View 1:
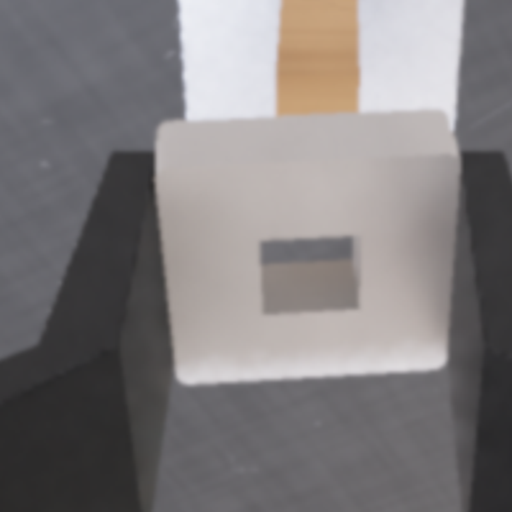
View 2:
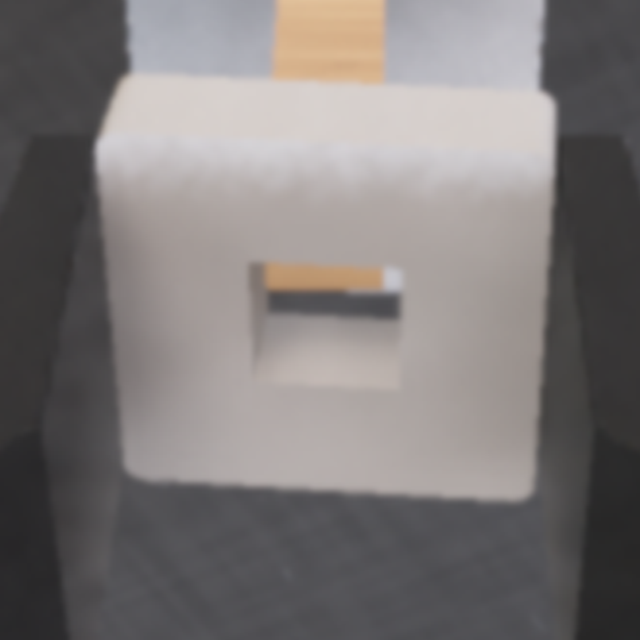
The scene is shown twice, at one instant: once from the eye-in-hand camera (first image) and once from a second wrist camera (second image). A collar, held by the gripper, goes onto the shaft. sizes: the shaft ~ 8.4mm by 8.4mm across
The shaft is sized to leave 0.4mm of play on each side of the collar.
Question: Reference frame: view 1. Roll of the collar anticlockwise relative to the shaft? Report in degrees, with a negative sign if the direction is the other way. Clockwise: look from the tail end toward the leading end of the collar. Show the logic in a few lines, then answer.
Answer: Across its leading end, its midline runs from (167, 233) to (441, 219)
Matched to the shaft, that would run from (167, 232) to (441, 220)
So it's rolled about 1° anticlockwise
Final answer: 1
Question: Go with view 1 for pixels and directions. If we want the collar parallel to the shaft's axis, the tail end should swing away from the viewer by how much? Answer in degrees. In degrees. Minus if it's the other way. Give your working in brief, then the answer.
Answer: If it were straight, the collar would be seen about 37° from end-on
It's seen about 40° from end-on
Its tail end leans 40 - 37 = 3° away from the viewer, so its leading end points toward the viewer
Final answer: -3
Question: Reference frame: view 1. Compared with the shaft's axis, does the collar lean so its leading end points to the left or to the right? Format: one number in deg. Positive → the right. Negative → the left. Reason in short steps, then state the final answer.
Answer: Leading end at (305, 226)
10 mm back along its center line: (313, 296)
If it were straight, that would be at (303, 292)
The difference has a component of 9.5 px to the right
At about 11.0 px/mm, that's 9.5 / 11.0 = 0.9 mm
Its tail end leans asin(0.9 / 10) = 5° that way, so its leading end points to the left
Final answer: -5
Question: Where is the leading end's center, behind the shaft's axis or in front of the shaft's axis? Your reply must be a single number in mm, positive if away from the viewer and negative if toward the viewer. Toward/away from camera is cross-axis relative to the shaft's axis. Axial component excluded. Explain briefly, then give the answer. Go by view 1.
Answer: View 1: leading end at (305, 226), shaft at (317, 112)
View 2: leading end at (337, 259), shaft at (324, 241)
Let g be the gap along the axis, d the offset away from view 1's camera, and s the offset to the right in view 1
s ≈ -0.9 mm
In view 1 it looks 11.0 mm out along the axis: 0.53 g + 0.85 d + 0.01 s = 11.0
In view 2 it looks 1.1 mm out along the axis: 0.6 g - 0.8 d = 1.1
Solving: g = 10.4 mm, d = 6.4 mm
Final answer: 6.4
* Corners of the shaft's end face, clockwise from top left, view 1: (274, 75), (360, 76), (358, 148), (276, 147)
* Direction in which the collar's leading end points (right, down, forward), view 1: [-0.08, -0.63, 0.77]
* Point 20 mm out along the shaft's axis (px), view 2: (318, 433)
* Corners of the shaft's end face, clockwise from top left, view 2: (263, 192), (385, 194), (383, 289), (265, 288)
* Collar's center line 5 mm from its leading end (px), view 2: (329, 305)
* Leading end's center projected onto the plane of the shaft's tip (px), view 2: (339, 167)
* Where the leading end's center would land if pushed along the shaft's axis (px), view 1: (307, 165)
